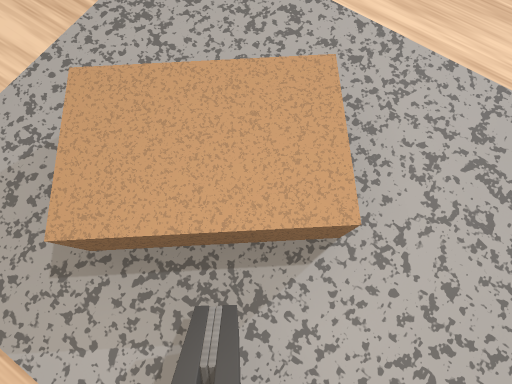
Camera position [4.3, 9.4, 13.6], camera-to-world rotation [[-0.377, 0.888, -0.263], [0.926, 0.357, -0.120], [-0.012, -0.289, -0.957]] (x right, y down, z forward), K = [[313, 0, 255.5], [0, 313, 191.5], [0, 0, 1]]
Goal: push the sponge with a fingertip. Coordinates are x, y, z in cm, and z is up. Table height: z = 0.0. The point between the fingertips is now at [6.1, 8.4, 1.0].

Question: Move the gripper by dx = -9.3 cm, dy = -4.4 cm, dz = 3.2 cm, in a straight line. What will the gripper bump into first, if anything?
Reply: The sponge
